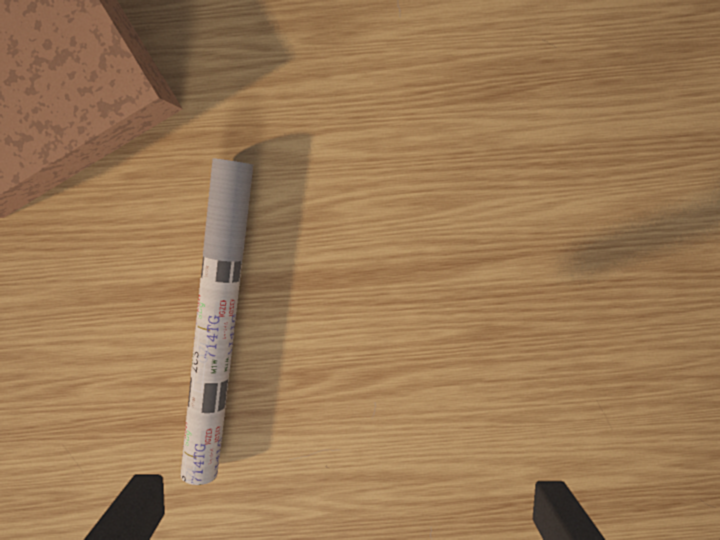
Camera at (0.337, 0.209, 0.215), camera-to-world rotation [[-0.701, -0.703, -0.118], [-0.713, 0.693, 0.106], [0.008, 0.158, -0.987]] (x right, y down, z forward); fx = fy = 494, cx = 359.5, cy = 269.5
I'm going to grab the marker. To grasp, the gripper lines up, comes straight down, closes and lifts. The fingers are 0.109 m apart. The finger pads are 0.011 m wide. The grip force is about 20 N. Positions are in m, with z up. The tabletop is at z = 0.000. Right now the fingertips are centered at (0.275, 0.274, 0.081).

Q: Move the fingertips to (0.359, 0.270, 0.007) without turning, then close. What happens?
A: It's held firmly, and lifts cleanly.

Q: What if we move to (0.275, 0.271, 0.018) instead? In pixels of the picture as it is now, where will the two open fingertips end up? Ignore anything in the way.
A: (225, 400) and (484, 405)

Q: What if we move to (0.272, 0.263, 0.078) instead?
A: (197, 472) and (560, 478)

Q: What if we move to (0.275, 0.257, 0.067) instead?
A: (217, 433) and (556, 439)

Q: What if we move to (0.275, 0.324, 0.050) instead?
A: (105, 531) and (402, 536)

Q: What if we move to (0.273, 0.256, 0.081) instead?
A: (209, 459) and (581, 465)

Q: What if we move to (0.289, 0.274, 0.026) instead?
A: (190, 388) and (461, 393)
